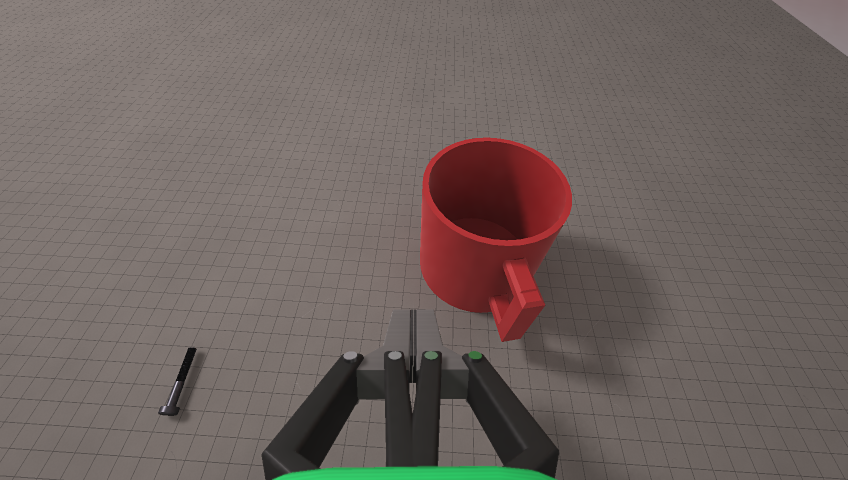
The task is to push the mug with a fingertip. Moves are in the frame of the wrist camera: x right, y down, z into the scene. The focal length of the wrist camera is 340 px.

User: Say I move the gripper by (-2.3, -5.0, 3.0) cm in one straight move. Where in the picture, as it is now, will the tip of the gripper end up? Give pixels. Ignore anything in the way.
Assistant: (371, 215)

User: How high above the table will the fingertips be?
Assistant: 7.8 cm

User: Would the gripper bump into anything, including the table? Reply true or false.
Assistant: false

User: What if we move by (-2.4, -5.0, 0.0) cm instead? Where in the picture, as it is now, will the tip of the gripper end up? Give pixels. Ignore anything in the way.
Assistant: (360, 210)

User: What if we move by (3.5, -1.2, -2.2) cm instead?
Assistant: (500, 304)

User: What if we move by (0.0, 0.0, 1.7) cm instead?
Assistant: (414, 312)

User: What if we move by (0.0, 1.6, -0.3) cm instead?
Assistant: (413, 357)

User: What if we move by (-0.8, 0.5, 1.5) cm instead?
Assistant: (398, 323)

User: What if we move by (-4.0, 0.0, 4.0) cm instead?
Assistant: (345, 304)

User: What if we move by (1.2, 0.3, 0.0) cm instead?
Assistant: (438, 327)
